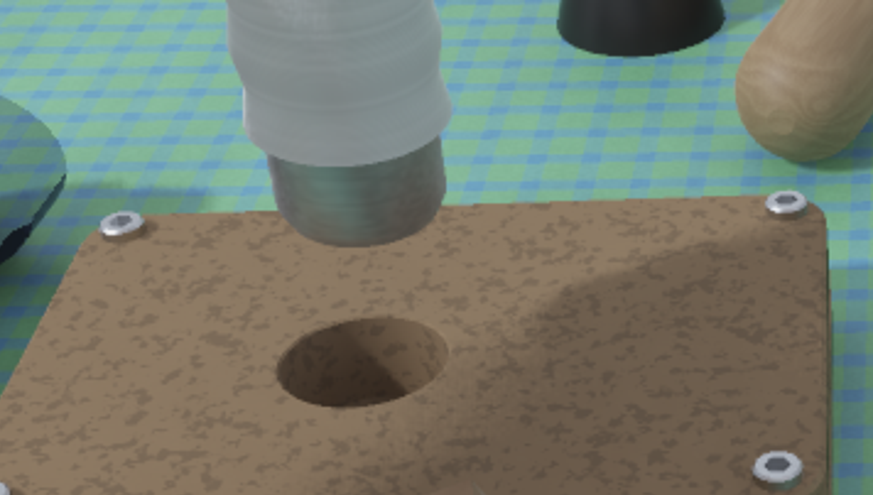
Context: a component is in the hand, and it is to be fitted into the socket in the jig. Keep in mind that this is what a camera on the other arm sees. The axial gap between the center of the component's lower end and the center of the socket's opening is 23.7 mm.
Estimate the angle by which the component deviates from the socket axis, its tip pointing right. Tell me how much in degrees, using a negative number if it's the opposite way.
-2

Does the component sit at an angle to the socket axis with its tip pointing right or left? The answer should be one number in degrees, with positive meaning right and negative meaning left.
-2

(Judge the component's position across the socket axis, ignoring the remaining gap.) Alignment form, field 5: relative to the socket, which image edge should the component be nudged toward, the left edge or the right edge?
Left edge

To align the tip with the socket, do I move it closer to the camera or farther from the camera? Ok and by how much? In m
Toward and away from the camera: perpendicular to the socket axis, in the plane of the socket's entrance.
0.0049 m farther

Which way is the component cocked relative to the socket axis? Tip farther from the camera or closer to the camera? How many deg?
4 deg farther

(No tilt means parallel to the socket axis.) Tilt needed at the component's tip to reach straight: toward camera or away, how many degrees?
Toward, 4°
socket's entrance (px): (364, 359)
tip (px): (363, 206)
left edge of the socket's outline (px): (278, 374)
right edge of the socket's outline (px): (447, 344)
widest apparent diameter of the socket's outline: 170 px
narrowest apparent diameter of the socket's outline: 87 px
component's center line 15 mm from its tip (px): (345, 93)
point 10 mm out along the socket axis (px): (348, 291)
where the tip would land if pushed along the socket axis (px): (399, 374)
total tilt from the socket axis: 4 deg
